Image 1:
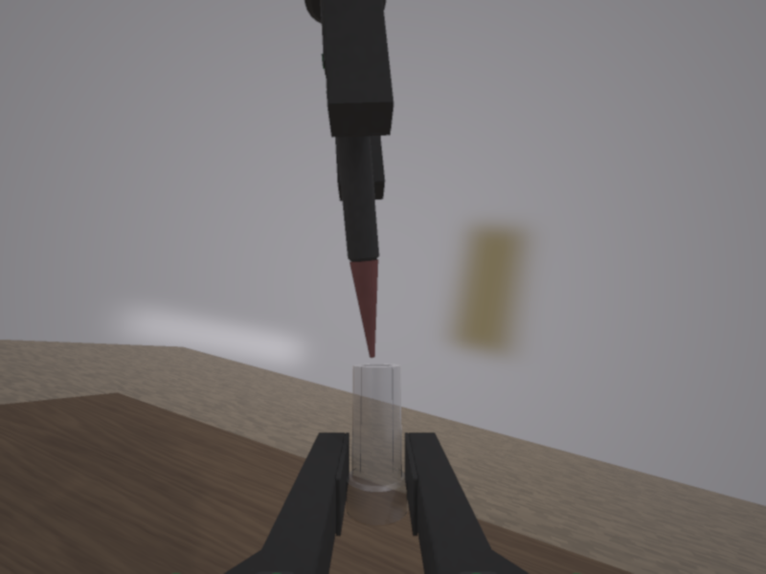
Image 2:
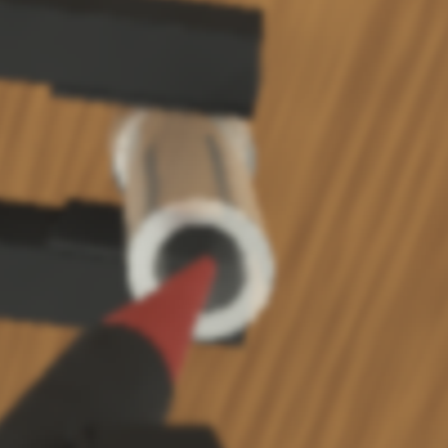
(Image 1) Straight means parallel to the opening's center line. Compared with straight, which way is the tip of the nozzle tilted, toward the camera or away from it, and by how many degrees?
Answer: Away from the camera, 18°
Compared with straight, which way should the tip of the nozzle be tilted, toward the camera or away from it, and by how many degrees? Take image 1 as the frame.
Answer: Toward the camera, 18°
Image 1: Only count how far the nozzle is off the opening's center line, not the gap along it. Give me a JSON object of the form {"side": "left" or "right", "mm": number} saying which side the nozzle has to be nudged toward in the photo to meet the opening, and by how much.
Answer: {"side": "right", "mm": 1.4}
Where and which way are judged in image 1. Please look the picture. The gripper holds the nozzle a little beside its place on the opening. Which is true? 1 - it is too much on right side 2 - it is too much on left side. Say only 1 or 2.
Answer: 2
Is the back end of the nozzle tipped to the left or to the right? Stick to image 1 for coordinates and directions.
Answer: left
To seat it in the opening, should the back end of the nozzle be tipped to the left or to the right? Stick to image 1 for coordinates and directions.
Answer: right
